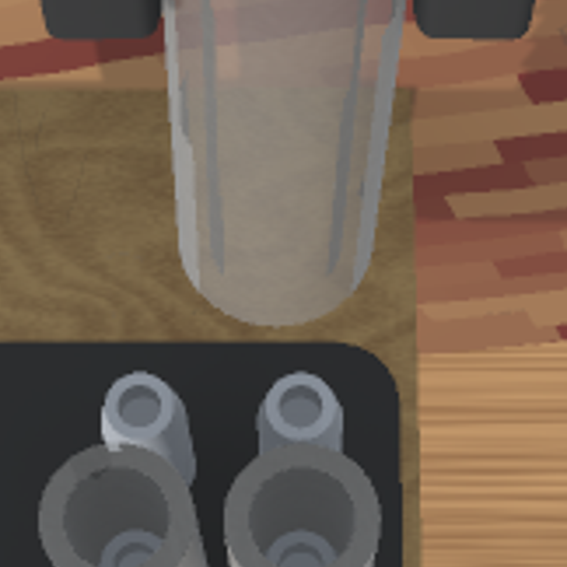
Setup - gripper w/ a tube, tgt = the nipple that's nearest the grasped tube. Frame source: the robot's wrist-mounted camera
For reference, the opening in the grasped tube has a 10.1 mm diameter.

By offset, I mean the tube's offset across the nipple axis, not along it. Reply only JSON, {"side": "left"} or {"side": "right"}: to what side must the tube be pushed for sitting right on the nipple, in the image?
{"side": "right"}
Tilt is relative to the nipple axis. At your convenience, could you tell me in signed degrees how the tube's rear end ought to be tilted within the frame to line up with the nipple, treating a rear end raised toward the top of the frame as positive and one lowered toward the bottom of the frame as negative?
-5.5°
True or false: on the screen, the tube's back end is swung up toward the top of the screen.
True
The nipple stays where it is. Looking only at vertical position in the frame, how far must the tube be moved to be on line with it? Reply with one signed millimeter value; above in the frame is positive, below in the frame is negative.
+4 mm
